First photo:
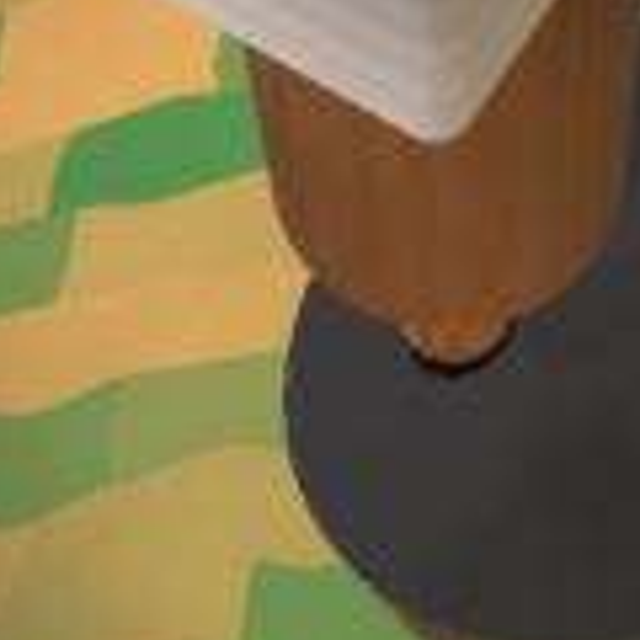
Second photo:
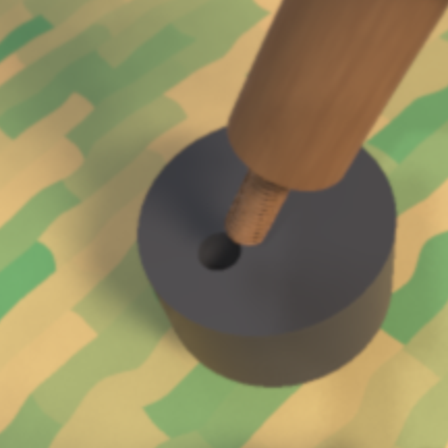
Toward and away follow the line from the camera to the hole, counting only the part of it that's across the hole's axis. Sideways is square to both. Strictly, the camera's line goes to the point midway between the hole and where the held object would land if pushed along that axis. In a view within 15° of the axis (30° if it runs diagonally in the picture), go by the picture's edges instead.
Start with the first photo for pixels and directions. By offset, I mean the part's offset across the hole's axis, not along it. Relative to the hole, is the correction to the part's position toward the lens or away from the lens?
Away from the lens
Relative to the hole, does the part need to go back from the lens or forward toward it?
Back from the lens, 6 mm.
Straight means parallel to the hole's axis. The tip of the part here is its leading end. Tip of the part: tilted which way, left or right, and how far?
12° to the left
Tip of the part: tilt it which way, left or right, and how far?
12° to the right
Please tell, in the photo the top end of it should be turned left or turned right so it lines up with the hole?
left
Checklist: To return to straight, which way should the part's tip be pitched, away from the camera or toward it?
The tip should be pitched 23° toward the camera.
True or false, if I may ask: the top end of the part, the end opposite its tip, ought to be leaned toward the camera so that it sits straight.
False
